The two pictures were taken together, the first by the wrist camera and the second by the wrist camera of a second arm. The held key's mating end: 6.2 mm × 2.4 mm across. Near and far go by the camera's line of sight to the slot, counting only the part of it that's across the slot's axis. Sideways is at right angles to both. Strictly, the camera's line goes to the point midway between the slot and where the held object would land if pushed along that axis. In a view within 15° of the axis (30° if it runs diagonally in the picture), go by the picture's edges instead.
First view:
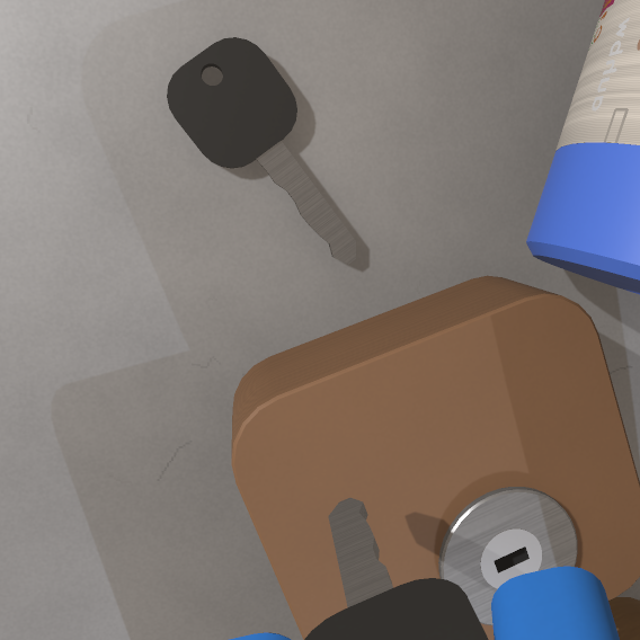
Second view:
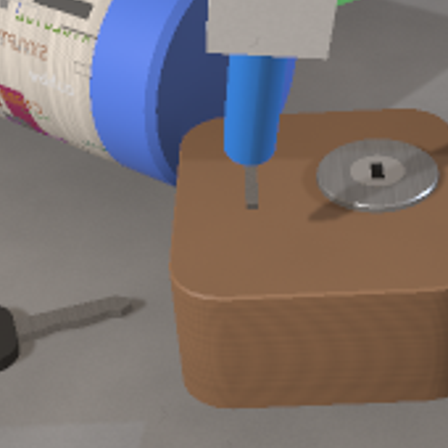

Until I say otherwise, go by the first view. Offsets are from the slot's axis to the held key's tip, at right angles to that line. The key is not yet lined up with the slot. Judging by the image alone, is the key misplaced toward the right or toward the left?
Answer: Toward the left

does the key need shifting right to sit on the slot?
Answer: yes

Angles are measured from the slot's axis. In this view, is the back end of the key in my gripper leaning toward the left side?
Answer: Yes

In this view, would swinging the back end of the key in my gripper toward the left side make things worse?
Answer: Yes

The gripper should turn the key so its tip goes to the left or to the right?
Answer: So the tip goes to the left.

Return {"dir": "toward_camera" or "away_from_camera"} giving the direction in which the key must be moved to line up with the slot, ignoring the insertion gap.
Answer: {"dir": "away_from_camera"}

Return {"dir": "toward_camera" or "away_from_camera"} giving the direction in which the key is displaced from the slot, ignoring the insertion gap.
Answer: {"dir": "toward_camera"}
